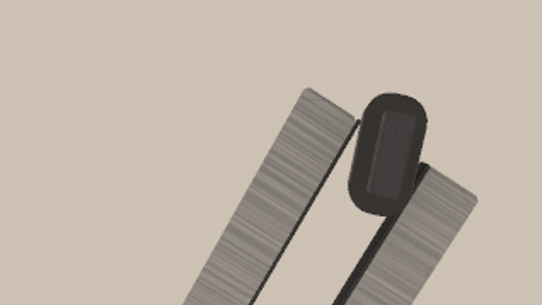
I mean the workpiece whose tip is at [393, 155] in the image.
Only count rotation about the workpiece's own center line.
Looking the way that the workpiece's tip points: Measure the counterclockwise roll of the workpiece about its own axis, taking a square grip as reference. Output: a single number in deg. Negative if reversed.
-19.5
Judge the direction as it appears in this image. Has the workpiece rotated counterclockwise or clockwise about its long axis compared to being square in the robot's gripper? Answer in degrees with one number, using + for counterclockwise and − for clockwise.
19.5
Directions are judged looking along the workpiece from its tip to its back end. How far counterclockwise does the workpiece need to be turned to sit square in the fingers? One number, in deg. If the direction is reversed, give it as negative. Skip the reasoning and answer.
-19.5
